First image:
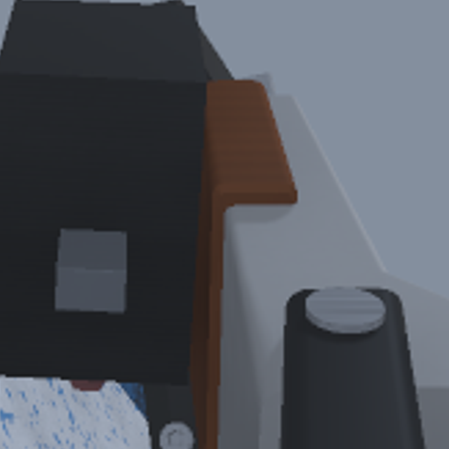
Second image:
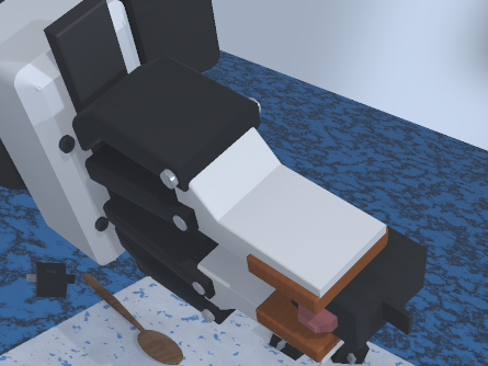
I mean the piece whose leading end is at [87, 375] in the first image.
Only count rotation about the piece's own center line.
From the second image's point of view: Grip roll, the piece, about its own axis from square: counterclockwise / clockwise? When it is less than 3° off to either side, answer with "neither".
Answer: neither
